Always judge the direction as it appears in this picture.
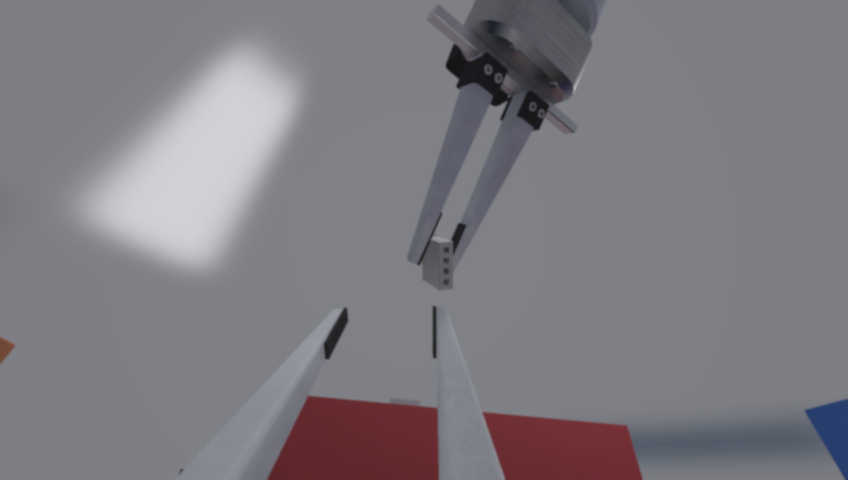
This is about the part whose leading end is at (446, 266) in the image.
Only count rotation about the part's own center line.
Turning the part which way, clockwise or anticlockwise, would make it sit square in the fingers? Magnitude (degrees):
26.0° clockwise
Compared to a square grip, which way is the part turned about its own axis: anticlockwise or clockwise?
Anticlockwise
